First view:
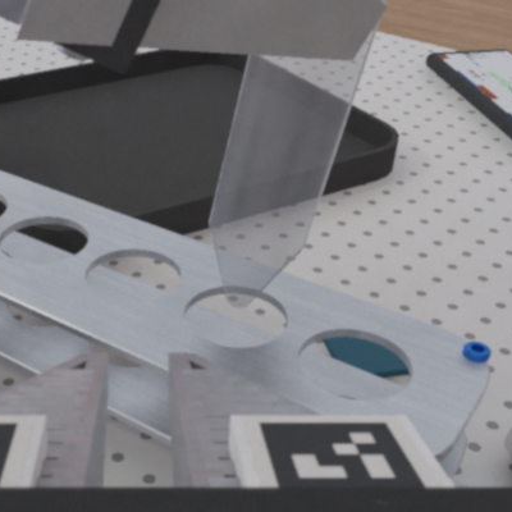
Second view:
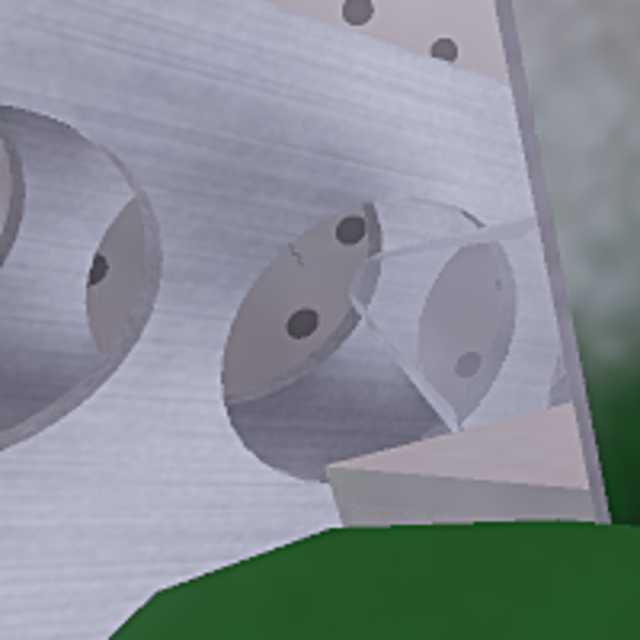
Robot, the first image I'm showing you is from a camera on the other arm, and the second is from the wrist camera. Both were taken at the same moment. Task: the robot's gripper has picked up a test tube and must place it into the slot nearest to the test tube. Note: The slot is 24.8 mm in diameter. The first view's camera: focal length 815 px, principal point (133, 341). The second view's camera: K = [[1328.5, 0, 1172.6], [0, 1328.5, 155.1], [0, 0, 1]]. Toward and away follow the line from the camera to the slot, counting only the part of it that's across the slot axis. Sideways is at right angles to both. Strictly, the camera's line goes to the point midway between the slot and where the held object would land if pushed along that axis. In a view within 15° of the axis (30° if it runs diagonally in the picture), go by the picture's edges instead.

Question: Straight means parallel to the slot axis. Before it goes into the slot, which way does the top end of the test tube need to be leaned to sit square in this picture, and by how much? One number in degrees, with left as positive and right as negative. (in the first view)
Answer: 9°

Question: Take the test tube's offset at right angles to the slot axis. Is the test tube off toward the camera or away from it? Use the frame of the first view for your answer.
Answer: away

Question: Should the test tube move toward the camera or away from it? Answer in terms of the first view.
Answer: toward
